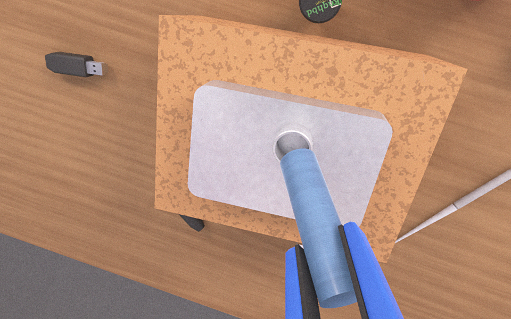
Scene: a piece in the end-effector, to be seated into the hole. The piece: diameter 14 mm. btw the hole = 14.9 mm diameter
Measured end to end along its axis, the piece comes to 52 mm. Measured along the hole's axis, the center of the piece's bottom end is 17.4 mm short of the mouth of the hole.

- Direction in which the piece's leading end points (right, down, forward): [-0.17, -0.76, 0.63]
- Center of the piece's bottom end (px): [297, 160]
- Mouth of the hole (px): [291, 149]
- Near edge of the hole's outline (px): [294, 133]
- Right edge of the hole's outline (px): [309, 152]
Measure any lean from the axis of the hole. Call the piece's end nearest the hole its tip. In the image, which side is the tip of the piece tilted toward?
Left
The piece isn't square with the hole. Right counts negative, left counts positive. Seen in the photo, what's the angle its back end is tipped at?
-22°
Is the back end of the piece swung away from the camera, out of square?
Yes
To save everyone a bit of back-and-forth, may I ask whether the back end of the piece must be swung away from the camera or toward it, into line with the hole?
Toward
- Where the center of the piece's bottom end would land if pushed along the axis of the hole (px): [300, 145]
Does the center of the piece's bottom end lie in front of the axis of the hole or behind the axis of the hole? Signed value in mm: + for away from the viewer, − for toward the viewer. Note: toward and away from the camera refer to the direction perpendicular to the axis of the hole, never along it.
-2.8
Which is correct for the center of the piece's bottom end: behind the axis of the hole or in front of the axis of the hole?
In front
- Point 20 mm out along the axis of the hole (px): [287, 168]
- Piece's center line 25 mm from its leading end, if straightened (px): [292, 192]
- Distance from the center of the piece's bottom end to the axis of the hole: 4.2 mm
